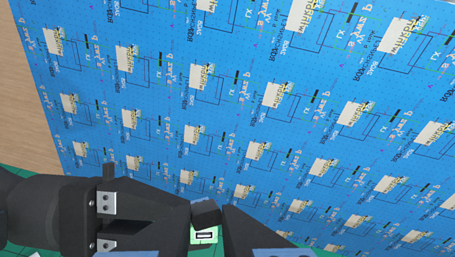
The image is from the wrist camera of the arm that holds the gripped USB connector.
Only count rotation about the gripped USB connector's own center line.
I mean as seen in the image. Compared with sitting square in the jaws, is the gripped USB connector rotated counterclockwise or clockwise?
Counterclockwise
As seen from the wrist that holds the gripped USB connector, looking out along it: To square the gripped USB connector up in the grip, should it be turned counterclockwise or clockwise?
Clockwise
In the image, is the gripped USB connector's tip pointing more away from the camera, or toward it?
Away
